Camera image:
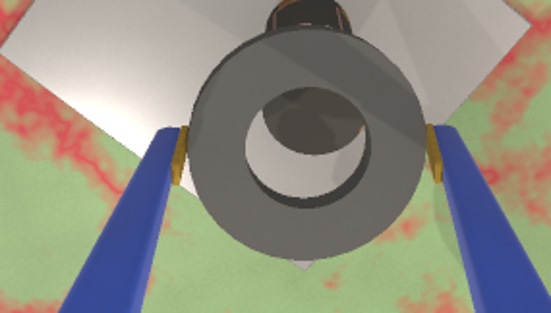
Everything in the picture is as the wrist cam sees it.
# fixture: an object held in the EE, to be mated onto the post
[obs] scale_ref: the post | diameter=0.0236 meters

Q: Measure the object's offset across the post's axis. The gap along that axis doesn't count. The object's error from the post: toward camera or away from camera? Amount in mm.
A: Toward camera, 1.7 mm.
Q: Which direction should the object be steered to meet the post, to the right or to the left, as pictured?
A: It should be steered to the right.
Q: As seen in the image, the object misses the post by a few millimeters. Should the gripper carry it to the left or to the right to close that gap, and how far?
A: To the right, 2.8 mm
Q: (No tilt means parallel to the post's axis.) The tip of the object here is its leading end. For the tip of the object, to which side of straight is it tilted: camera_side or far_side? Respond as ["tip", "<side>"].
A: ["tip", "far_side"]
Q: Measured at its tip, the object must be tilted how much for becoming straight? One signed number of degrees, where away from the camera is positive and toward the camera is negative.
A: -9.2°
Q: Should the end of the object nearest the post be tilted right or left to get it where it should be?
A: right
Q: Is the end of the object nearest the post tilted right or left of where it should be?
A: left
